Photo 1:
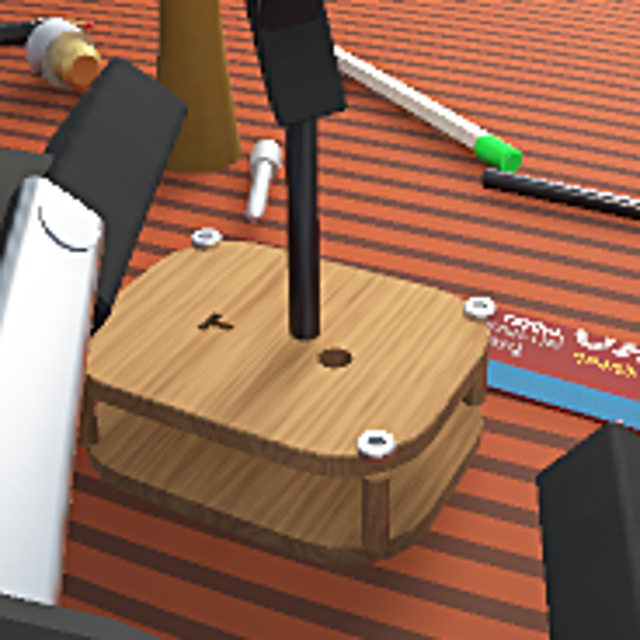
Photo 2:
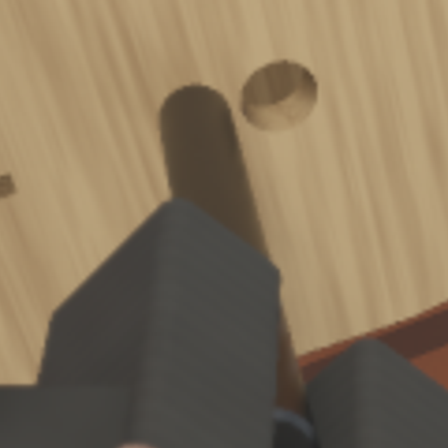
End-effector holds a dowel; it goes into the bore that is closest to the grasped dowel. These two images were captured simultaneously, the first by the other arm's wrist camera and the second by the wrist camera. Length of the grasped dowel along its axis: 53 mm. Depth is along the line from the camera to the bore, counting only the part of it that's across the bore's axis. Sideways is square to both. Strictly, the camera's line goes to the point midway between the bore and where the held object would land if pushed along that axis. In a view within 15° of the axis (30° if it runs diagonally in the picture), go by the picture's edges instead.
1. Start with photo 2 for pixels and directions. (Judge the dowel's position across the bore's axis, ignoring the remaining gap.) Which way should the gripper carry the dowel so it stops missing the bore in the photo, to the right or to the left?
It should carry it to the right.
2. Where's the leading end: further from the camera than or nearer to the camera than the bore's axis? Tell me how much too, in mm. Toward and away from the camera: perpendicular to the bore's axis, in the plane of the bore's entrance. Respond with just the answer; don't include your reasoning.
2.8 mm nearer
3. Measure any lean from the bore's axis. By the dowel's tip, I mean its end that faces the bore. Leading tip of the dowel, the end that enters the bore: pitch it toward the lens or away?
Toward the lens
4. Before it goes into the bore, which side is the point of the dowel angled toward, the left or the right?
It's angled toward the right.
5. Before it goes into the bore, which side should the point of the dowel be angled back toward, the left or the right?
It should be angled back toward the left.
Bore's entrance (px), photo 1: [334, 358]
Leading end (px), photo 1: [305, 335]
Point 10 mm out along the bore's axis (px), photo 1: [334, 312]
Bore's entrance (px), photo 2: [279, 96]
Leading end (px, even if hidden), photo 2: [195, 117]
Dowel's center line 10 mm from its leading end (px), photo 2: [205, 164]
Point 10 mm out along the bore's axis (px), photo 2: [311, 157]
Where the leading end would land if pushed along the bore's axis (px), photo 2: [190, 106]
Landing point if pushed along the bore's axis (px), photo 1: [305, 344]
